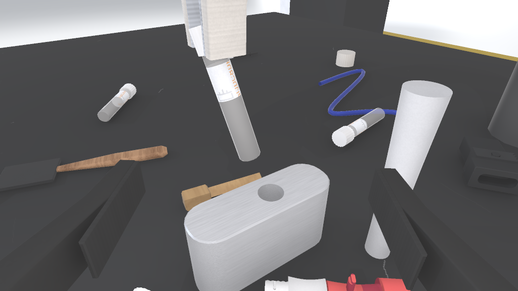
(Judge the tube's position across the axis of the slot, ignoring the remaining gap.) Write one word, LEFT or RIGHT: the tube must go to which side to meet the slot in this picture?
RIGHT
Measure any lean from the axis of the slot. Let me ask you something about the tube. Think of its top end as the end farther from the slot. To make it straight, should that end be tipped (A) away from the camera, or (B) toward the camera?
B
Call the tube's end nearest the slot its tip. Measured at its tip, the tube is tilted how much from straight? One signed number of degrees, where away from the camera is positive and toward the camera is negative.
-7.4°
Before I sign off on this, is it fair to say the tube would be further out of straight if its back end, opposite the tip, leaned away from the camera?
Yes
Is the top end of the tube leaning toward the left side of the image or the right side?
Left side
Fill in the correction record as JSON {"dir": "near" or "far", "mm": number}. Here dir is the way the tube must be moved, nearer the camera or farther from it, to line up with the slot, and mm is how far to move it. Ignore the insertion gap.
{"dir": "near", "mm": 22.3}
